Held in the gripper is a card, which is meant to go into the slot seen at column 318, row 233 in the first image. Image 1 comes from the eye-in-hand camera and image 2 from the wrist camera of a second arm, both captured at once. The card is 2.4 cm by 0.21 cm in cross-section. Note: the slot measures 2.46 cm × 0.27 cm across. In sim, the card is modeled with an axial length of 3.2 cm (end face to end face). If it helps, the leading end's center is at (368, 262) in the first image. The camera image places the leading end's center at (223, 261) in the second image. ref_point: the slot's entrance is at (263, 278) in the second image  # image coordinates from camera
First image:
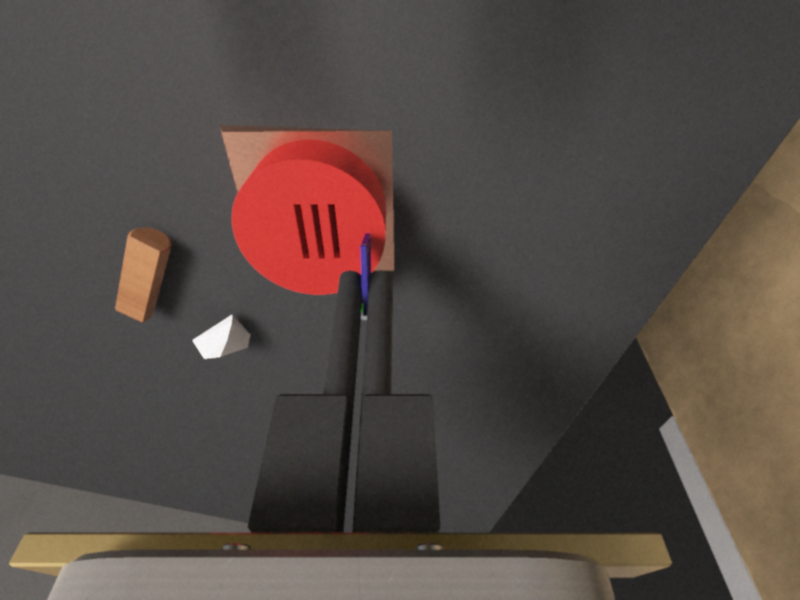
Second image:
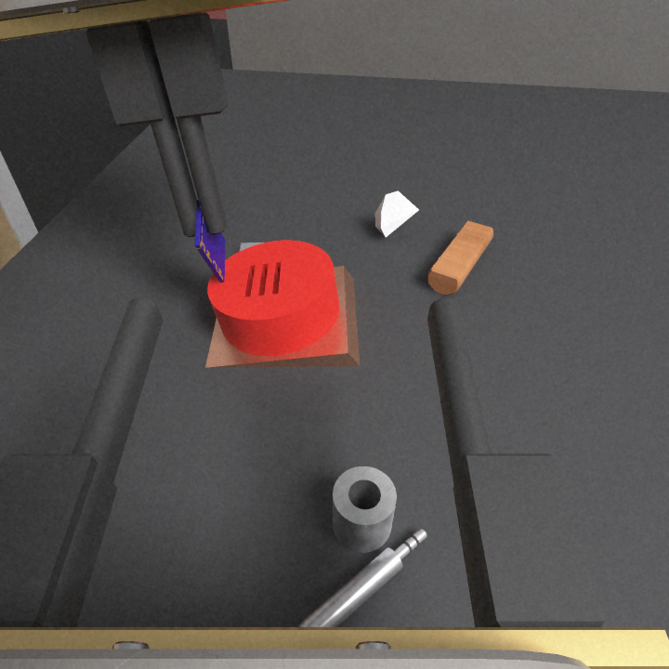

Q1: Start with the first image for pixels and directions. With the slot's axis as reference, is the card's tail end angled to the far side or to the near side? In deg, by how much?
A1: near side, 22°
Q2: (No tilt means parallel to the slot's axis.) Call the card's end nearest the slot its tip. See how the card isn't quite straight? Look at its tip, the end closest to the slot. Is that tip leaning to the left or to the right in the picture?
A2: Right
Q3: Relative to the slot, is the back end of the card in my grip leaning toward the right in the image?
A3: No
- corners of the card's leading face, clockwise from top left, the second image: (221, 241), (225, 240), (224, 282), (220, 283)
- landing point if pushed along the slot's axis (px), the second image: (225, 269)
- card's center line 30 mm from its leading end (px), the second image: (199, 224)
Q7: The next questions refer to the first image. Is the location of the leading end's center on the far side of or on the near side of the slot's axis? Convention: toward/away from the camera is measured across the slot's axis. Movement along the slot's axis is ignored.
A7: far side
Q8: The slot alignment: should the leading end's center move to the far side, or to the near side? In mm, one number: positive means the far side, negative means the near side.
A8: -6
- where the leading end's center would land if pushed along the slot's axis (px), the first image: (369, 256)
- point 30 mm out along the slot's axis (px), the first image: (305, 276)
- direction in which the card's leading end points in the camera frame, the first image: [-0.03, -0.29, 0.96]
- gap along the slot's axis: 5 mm
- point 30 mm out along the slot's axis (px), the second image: (247, 223)
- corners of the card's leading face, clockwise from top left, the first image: (365, 233), (370, 232), (372, 290), (367, 291)
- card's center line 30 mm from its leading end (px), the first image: (364, 280)
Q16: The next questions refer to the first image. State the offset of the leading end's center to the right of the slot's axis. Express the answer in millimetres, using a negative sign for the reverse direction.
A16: 22
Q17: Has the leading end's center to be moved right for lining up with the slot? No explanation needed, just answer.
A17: no
